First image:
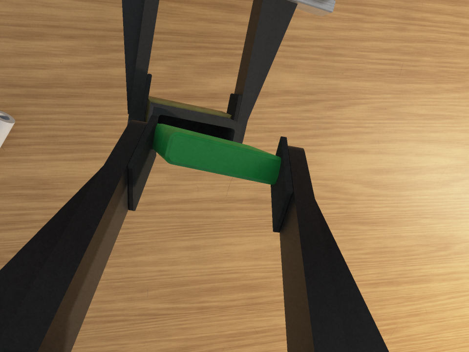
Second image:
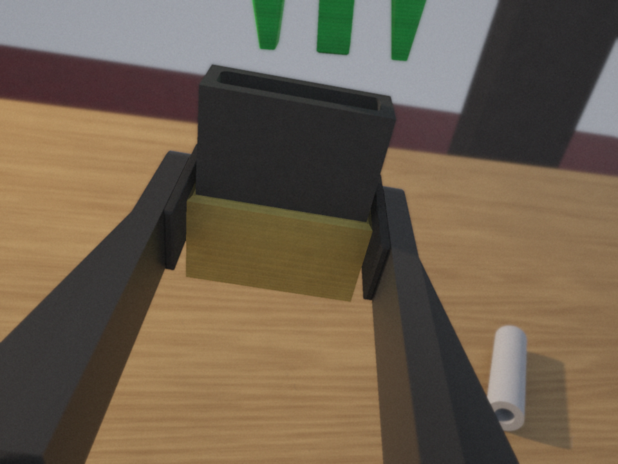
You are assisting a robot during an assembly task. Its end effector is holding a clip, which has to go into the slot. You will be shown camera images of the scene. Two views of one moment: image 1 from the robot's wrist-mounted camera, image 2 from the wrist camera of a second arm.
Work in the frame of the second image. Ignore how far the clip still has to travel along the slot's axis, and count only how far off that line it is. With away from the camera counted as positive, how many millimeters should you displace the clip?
-3.1 mm
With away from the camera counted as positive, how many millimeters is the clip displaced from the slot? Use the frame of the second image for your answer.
3.1 mm
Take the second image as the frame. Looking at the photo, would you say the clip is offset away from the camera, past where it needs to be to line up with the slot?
Yes
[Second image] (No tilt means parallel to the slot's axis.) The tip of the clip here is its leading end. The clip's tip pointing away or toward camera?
away
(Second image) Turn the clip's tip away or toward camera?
toward
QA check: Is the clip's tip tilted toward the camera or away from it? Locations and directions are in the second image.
The tip is tilted 2.8° away from the camera.
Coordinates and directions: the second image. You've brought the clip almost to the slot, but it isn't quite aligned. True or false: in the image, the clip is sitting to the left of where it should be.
False
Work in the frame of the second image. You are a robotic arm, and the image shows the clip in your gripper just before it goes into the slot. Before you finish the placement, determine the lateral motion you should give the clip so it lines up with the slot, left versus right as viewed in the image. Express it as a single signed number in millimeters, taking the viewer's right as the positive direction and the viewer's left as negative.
-4.9 mm
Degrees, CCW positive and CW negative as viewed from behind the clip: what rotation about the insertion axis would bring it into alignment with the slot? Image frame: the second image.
4.0°
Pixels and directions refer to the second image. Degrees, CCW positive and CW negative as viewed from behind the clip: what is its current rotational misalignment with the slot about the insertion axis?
-4.0°
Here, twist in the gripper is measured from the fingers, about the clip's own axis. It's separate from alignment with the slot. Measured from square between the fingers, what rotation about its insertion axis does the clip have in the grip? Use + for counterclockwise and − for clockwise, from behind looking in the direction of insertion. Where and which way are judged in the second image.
-6.2°
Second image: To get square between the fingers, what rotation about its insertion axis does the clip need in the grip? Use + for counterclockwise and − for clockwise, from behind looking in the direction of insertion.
6.2°
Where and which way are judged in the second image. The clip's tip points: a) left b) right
b
